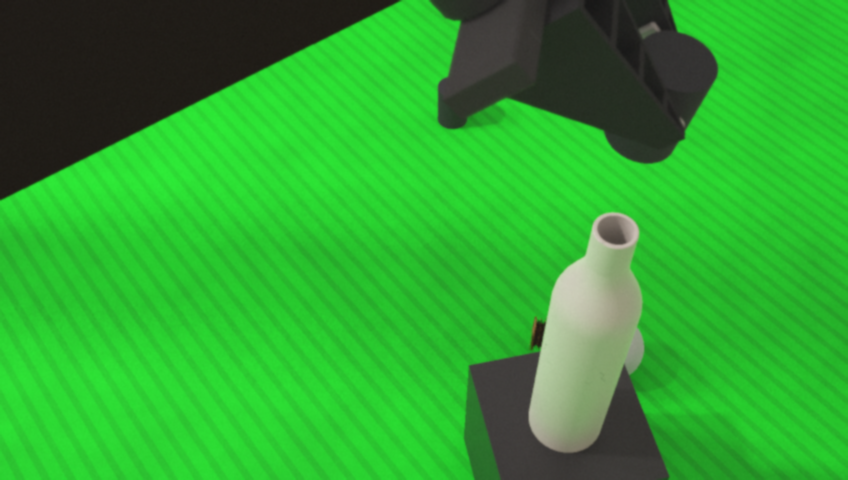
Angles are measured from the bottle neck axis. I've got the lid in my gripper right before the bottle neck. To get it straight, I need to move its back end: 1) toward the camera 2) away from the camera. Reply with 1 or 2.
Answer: 2
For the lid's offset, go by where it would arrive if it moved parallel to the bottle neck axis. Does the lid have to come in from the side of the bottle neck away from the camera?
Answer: Yes
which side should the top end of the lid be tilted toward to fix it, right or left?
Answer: left
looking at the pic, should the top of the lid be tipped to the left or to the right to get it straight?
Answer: left
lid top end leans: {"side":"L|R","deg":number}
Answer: {"side":"R","deg":9}
